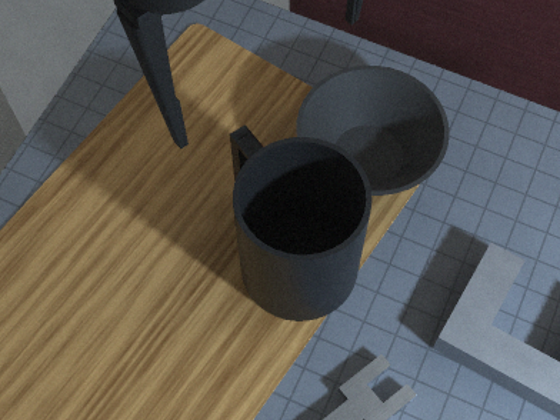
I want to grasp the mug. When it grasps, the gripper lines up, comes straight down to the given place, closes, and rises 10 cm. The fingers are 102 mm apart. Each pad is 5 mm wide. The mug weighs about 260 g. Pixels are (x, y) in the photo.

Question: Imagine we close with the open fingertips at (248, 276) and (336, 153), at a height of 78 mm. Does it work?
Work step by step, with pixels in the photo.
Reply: Way in: clear.
The fingers overlap it by 25 mm from their tips.
Width at the pads: 80 mm
Once gripped, the pads press on it head-on.
Weight: about 260 g
Center of mass: (295, 232), 4 mm horizontally from the middle of where it's gripped
The pads can hold that.
Answer: Yes
